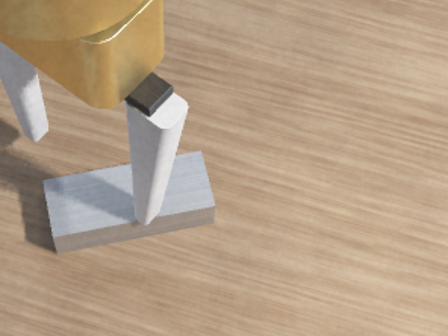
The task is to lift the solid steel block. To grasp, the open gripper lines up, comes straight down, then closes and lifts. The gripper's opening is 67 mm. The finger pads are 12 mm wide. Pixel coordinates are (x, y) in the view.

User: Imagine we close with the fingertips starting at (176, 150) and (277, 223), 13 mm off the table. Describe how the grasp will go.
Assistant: It slips out as the fingers close.
